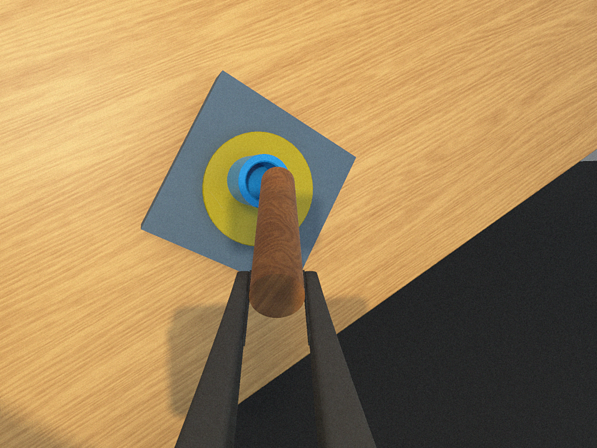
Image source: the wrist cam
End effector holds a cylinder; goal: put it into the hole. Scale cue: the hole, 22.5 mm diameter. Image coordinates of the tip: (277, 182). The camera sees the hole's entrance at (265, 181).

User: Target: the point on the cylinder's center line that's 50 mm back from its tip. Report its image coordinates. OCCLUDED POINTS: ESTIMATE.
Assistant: (277, 224)

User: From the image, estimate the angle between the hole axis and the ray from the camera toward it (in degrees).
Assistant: 18°

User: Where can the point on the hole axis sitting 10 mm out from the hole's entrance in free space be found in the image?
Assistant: (270, 181)

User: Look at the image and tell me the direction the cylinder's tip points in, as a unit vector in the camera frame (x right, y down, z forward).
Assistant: [-0.04, -0.48, 0.88]

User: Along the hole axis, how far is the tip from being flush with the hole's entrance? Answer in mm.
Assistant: 5.6 mm

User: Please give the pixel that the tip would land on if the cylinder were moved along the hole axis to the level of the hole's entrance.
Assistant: (274, 182)

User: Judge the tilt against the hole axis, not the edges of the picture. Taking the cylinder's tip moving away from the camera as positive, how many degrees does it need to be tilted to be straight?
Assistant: -18°

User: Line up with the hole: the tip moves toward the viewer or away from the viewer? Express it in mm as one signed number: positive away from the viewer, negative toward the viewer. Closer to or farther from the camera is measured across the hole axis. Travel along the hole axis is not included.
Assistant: -5.8

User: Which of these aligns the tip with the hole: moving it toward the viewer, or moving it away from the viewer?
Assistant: toward

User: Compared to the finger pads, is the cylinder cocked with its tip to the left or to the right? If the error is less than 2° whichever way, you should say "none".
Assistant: none

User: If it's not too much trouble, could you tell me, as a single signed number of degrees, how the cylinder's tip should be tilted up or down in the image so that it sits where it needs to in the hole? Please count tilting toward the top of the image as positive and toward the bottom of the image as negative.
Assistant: -22°

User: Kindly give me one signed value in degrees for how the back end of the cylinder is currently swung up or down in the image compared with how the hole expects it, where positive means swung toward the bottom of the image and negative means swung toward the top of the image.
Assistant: +22°
